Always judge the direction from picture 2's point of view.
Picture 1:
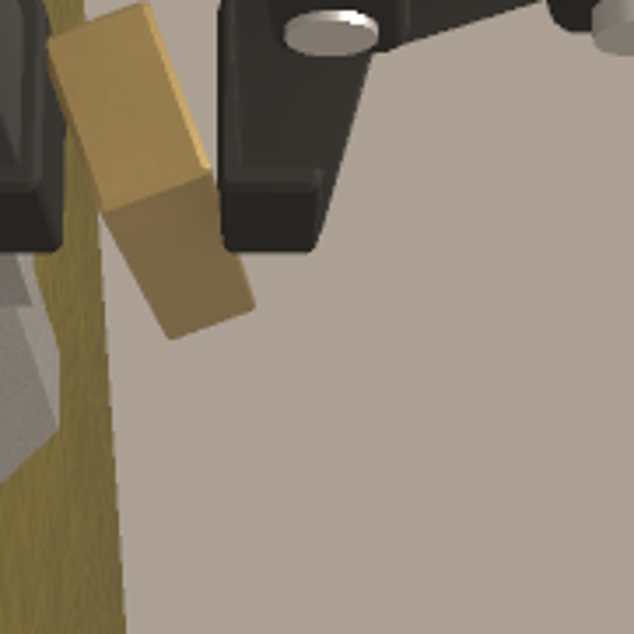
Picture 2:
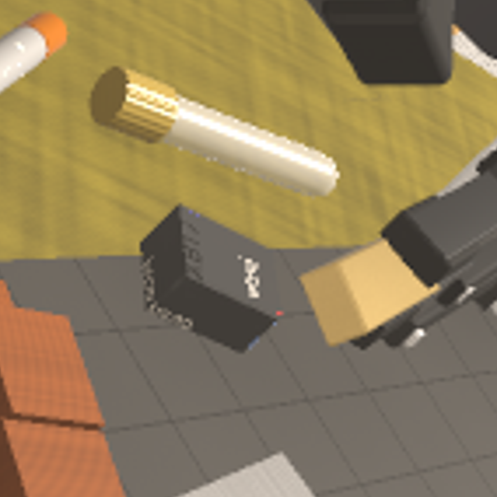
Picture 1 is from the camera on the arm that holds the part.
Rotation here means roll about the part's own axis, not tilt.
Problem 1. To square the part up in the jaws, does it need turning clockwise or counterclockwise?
counterclockwise
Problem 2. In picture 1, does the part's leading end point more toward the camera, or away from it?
away
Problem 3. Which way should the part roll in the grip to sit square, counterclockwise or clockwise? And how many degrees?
20° counterclockwise
